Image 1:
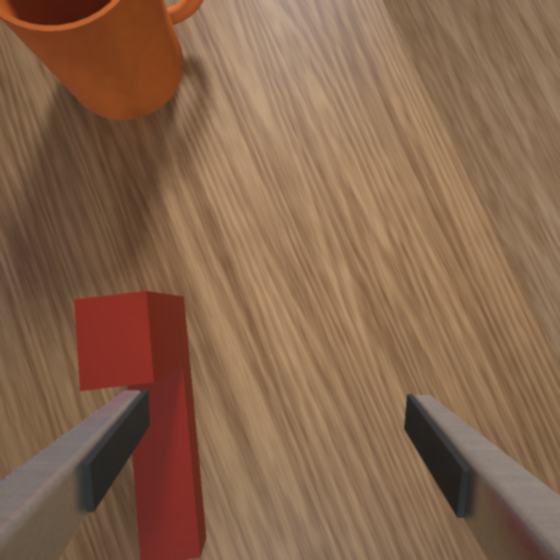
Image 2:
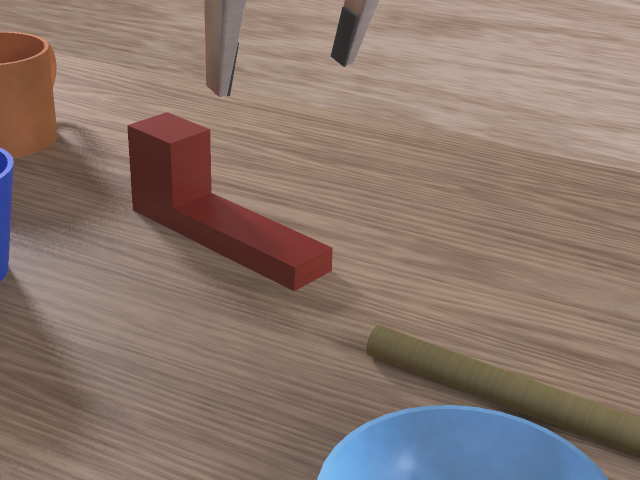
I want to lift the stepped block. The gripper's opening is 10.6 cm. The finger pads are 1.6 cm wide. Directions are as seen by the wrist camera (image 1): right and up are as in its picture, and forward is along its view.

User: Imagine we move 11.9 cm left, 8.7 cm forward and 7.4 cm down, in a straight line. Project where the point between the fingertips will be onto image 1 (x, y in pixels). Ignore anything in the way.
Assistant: (103, 468)

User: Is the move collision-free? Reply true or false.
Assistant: false
